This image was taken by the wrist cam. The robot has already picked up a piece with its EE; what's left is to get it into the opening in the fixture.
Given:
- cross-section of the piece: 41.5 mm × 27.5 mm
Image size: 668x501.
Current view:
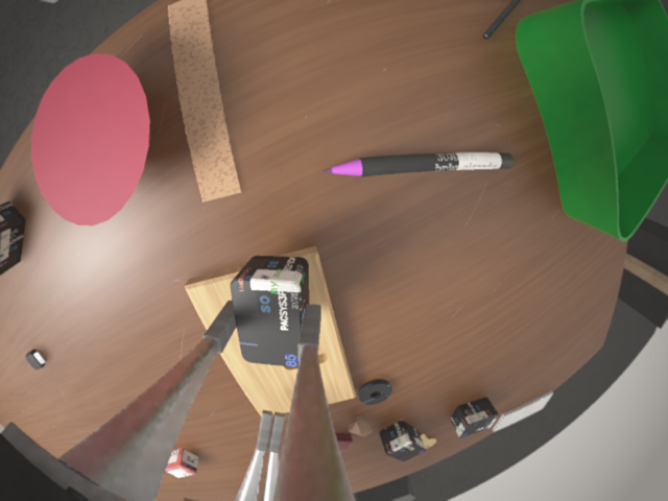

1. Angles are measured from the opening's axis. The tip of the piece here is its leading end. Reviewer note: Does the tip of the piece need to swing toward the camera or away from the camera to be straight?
The tip needs to swing 3° toward the camera.
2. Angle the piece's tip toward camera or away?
toward
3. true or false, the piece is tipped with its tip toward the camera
false
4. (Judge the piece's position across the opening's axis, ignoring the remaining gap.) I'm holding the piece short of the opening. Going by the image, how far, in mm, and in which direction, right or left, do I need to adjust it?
8 mm, right
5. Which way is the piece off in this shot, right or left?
It's off to the left.
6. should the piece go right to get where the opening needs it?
yes
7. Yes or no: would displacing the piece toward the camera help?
No
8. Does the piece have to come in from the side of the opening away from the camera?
No
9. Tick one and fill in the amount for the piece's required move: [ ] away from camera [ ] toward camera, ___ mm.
Away from camera, 38 mm
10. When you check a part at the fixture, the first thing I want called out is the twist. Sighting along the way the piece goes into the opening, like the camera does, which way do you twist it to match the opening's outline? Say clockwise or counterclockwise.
counterclockwise
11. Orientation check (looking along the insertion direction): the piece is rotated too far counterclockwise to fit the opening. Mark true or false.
False
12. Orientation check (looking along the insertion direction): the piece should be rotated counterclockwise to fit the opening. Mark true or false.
True
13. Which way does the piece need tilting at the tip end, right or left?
Left
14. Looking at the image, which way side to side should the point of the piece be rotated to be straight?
Left
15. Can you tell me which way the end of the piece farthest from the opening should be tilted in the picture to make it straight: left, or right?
Right
